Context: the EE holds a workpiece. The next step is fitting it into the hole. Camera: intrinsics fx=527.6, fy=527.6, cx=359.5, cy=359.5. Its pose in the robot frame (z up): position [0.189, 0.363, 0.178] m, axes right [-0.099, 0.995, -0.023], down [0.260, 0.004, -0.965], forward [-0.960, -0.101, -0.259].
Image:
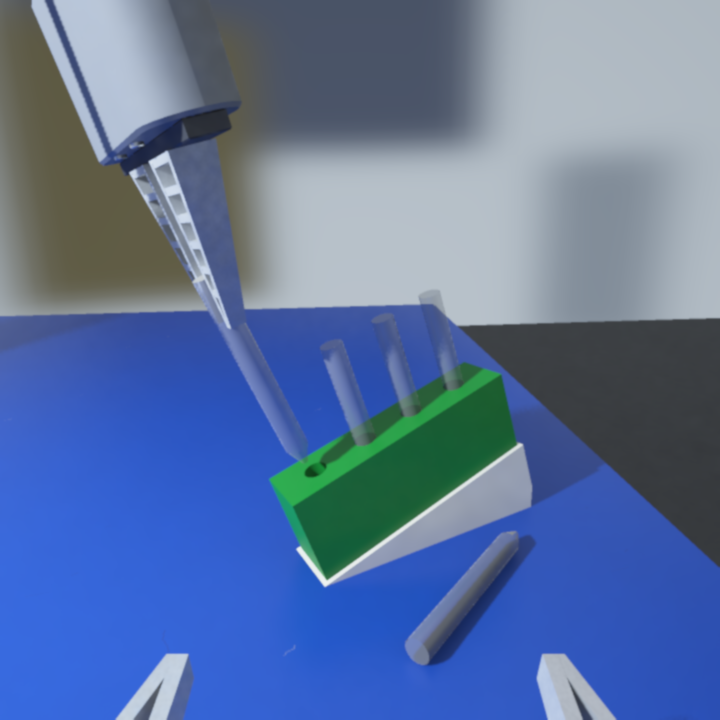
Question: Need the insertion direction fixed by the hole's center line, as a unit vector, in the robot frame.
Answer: [-0.18, 0.26, -0.95]
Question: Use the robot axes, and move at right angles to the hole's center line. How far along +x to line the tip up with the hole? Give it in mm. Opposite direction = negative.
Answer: -1.9
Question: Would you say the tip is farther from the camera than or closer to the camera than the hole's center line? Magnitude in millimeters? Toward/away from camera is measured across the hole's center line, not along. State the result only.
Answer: 0.8 mm closer
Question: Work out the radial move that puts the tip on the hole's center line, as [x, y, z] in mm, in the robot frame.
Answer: [-1.9, 2.4, 1.0]
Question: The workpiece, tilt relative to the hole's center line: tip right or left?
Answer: Right
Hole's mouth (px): [315, 469]
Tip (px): [305, 461]
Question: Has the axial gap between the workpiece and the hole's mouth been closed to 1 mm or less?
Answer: No
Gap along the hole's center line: 7.5 mm
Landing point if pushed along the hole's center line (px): [310, 473]
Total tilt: 5°
